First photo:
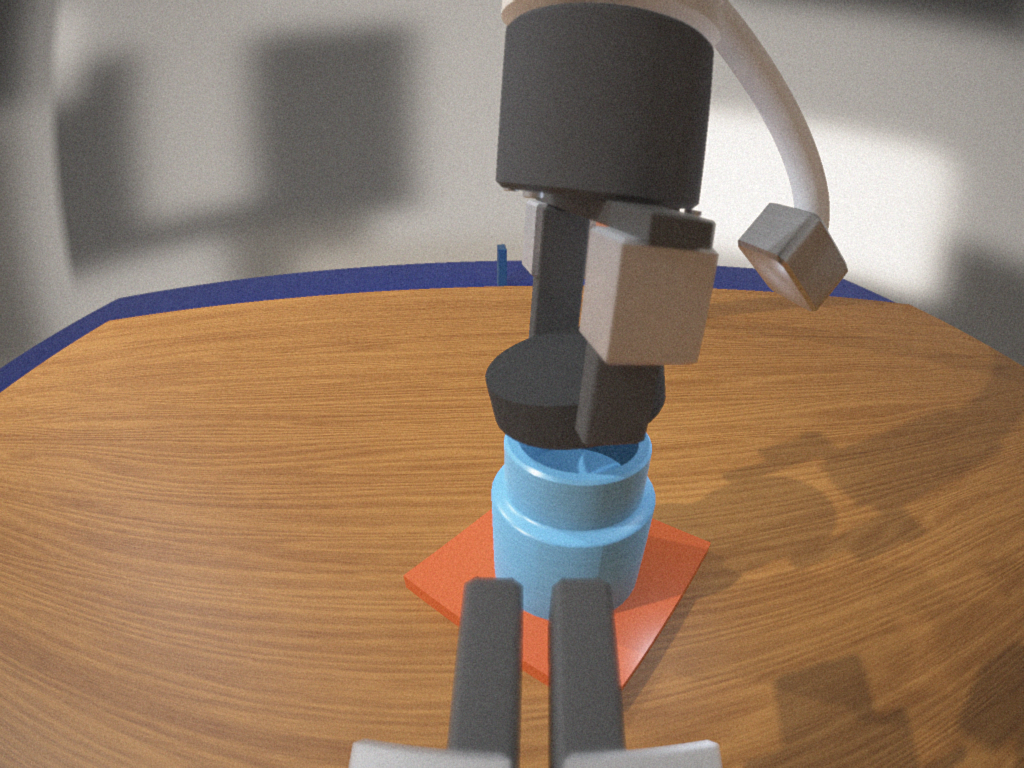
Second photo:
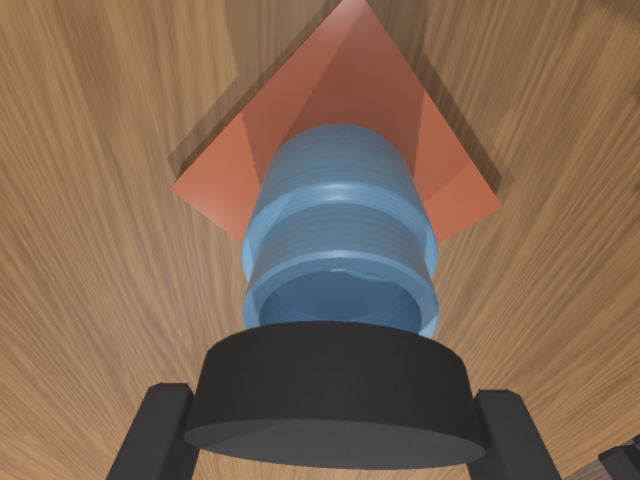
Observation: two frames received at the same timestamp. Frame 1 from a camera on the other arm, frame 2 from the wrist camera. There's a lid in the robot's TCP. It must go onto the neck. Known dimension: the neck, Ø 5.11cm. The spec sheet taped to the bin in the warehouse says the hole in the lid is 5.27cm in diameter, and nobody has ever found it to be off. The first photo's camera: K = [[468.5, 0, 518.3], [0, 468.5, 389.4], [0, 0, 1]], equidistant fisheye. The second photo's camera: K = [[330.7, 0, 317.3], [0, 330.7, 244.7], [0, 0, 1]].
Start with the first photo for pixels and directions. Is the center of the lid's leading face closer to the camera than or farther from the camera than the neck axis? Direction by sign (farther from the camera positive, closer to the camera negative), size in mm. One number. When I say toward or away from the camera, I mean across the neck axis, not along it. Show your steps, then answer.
The first photo: leading end at (579, 399), neck at (578, 436)
The second photo: leading end at (332, 377), neck at (339, 327)
Let g be the gap along the axis, d the offset away from the first photo's camera, and s the offset to the right in the first photo
s ≈ -0.8 mm
In the first photo it looks 12.5 mm out along the axis: 0.85 g + 0.53 d = 12.5
In the second photo it looks -1.9 mm across the axis (right is positive): -0.93 d + 0.36 s = -1.9
Solving: g = 13.6 mm, d = 1.7 mm
So: +1.7
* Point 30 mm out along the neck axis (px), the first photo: (584, 355)
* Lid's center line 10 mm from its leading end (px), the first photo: (575, 372)
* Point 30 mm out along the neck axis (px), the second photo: (342, 457)
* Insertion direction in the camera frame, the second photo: [0.03, -0.63, 0.77]
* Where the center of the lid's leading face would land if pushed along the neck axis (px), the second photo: (332, 328)
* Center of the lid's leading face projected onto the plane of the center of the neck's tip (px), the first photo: (576, 433)

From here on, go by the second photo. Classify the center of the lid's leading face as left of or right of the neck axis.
Left
